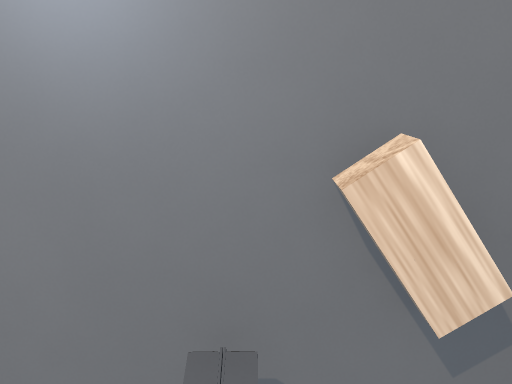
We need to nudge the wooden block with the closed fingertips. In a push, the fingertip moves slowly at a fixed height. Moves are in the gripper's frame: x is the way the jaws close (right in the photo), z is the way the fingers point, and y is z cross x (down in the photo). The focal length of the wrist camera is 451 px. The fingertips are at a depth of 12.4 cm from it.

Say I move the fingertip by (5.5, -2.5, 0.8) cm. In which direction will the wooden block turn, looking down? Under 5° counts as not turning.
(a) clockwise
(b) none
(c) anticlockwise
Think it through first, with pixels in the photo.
The push goes from (224, 360) to (430, 268).
In the photo, it goes mostly right.
The center of mass is at (419, 234). Projected to the push's height, it's at (423, 237).
The push's line passes below the center of mass.
Pushing right, below the center of mass, turns it counterclockwise.
Answer: c
